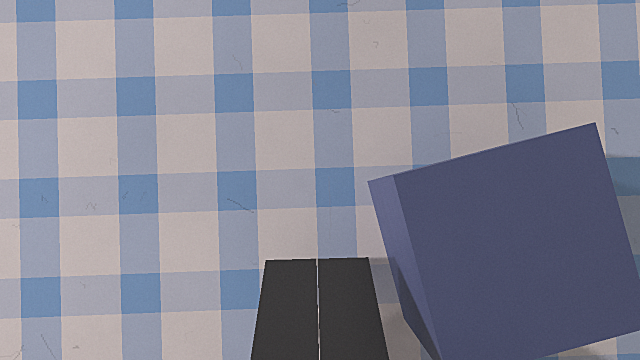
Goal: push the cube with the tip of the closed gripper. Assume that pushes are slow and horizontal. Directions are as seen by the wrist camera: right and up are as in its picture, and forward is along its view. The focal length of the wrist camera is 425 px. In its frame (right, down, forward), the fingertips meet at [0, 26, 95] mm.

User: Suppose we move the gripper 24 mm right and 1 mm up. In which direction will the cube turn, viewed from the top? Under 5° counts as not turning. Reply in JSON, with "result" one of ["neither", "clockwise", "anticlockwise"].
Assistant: {"result": "anticlockwise"}

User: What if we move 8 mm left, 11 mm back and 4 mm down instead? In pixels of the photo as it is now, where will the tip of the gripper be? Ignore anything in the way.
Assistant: [275, 329]

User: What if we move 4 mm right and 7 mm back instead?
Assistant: [339, 304]

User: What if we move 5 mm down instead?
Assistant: [317, 318]
